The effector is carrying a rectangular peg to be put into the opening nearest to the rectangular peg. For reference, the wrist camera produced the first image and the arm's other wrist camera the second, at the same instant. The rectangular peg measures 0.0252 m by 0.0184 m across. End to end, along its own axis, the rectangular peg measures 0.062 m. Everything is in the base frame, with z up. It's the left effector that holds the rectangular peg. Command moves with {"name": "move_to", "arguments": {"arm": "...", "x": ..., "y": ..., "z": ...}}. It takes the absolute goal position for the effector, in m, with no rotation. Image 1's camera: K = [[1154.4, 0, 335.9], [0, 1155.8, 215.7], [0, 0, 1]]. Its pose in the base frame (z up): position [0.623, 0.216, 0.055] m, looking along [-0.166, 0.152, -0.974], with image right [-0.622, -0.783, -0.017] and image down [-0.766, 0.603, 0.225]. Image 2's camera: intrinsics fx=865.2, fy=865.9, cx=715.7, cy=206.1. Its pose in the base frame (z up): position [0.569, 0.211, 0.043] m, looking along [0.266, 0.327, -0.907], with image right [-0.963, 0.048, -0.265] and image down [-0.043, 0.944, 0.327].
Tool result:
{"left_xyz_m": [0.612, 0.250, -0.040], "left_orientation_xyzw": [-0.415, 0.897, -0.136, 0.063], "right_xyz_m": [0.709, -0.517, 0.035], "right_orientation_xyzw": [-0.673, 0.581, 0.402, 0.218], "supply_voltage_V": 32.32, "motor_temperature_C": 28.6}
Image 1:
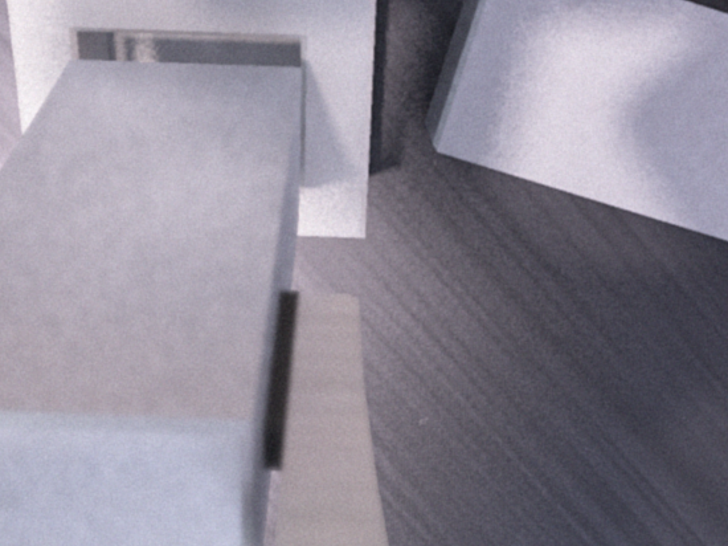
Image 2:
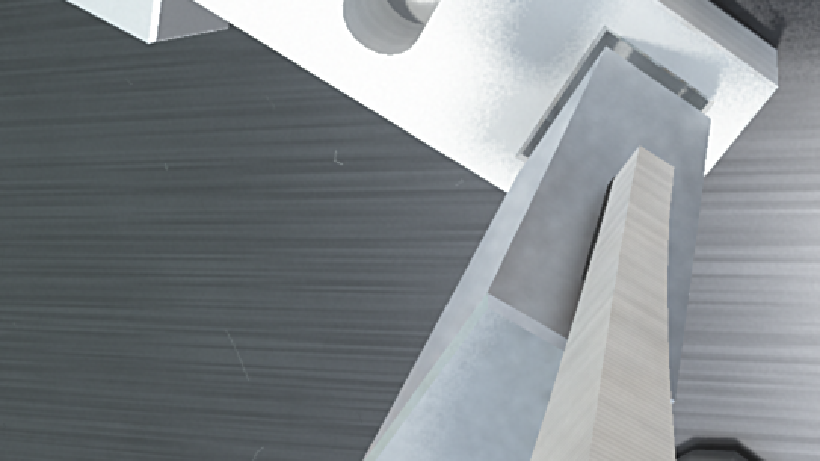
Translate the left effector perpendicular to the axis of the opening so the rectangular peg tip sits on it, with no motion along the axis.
{"name": "move_to", "arguments": {"arm": "left", "x": 0.613, "y": 0.250, "z": -0.040}}

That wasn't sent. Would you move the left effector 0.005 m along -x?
{"name": "move_to", "arguments": {"arm": "left", "x": 0.607, "y": 0.250, "z": -0.040}}
